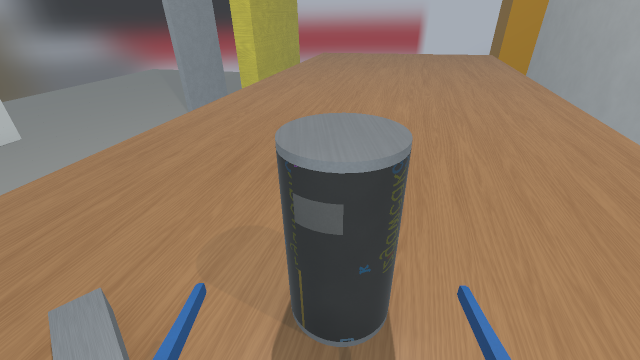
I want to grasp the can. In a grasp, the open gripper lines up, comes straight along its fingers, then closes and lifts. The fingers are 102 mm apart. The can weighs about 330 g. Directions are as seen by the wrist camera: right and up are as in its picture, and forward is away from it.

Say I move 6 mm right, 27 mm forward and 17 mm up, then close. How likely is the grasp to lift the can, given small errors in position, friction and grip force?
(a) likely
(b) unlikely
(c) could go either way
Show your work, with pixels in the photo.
Open fingertips: (238, 234) and (446, 234)
Their height above the table: 78 mm
Way in: clear.
The fingers overlap it by 9 mm from their tips.
They meet a corner or a slope.
That's too steep for friction to hold.
Answer: b

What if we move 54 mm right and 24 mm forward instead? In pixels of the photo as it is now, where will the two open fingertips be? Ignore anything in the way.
(333, 269) and (546, 271)
